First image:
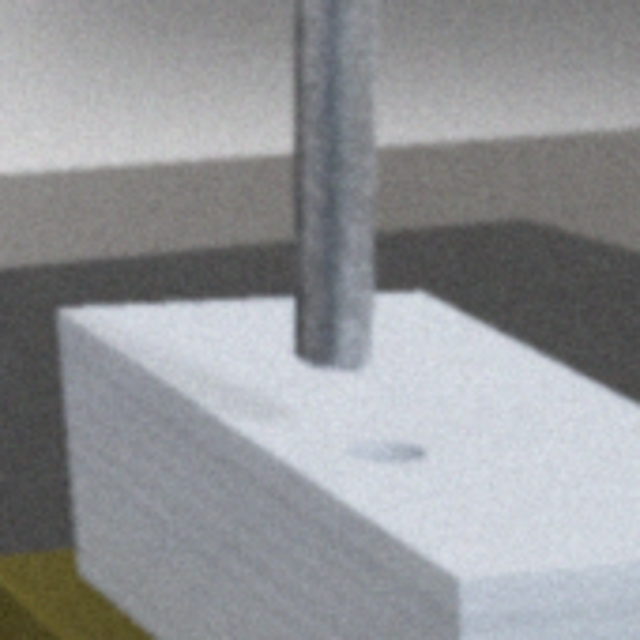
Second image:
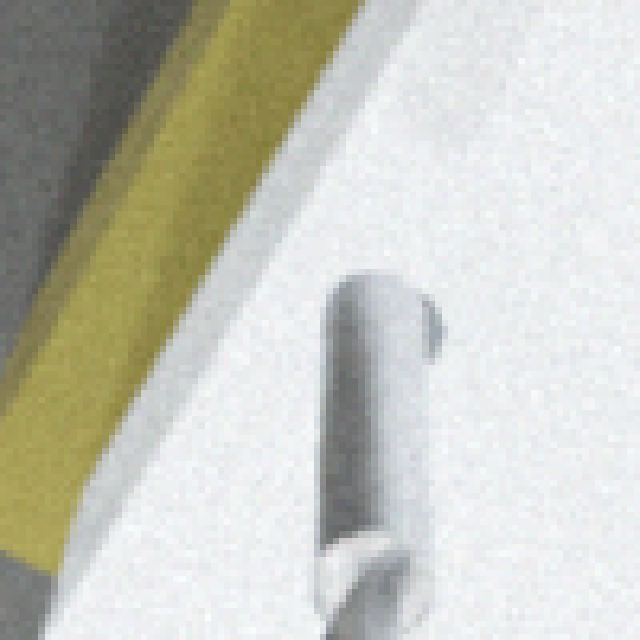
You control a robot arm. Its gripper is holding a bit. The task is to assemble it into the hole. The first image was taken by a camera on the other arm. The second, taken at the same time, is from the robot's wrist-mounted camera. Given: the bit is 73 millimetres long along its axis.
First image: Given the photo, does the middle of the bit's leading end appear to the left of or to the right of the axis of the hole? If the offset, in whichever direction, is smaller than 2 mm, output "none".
left
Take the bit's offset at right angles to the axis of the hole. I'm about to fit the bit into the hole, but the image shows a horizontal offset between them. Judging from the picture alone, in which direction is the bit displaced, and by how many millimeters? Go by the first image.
Left, 4 mm.
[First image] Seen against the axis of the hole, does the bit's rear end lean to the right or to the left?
right
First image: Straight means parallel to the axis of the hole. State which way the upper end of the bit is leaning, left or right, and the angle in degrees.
Right, 3 degrees
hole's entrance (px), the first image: [386, 451]
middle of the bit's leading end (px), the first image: [332, 363]
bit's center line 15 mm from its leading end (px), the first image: [334, 171]
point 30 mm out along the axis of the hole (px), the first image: [376, 63]
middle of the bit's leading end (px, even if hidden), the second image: [372, 313]
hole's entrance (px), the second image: [395, 333]
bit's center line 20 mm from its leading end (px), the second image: [373, 473]
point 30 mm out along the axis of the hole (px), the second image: [384, 560]
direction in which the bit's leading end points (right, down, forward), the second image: [-0.03, -0.59, 0.81]
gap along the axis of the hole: 7 mm
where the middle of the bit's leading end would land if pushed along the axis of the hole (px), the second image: [375, 271]
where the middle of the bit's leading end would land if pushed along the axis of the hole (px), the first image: [335, 445]
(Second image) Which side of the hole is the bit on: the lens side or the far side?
the lens side
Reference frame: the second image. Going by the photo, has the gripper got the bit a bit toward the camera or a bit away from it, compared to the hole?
A bit toward the camera, 4 mm.
